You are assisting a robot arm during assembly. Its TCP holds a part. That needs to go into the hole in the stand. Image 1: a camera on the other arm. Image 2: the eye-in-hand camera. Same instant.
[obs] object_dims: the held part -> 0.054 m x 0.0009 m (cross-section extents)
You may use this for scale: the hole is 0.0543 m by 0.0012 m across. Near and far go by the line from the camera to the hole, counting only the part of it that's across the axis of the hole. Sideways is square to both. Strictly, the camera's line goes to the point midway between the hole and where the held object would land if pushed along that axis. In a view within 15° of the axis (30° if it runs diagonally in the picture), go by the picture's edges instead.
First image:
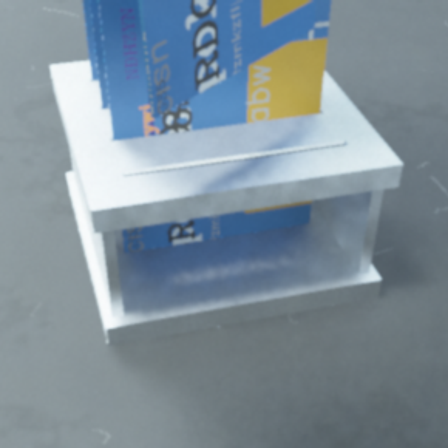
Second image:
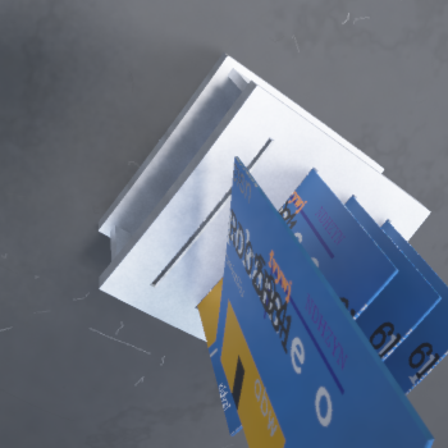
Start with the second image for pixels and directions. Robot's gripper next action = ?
Roll the part 34° clockwise, as seen from its tail end. Then slide it straight in.
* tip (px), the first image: [239, 70]
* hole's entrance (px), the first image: [237, 158]
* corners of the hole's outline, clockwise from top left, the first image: [128, 172], [339, 142], [341, 145], [129, 174]
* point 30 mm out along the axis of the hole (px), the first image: [239, 30]
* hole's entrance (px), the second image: [210, 217]
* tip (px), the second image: [226, 258]
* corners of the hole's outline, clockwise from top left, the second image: [267, 142], [270, 144], [157, 283], [154, 281]
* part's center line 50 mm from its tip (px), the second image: [289, 399]
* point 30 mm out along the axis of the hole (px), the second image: [234, 277]
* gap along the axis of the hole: 21 mm
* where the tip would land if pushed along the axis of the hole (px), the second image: [210, 217]
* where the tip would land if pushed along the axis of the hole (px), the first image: [237, 158]
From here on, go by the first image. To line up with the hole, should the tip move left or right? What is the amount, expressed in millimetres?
0 mm
